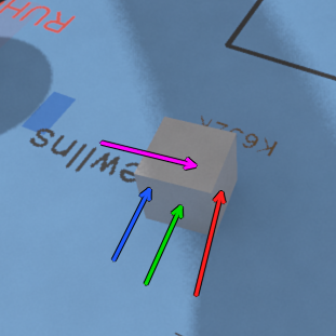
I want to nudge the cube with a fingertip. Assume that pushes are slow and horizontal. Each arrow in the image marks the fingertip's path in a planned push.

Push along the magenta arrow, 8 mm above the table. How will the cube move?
It slides, and turns clockwise by about 35° (seen from above).
